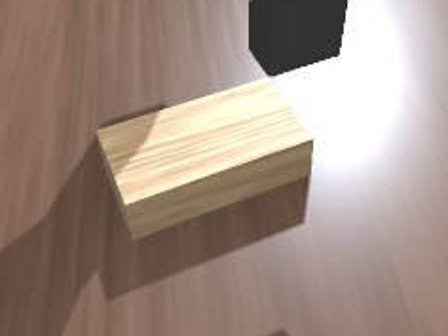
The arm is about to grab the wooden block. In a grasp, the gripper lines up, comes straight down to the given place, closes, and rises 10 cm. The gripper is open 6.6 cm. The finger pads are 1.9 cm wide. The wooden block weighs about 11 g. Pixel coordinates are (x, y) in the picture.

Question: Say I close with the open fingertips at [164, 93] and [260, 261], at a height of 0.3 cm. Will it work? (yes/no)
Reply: yes
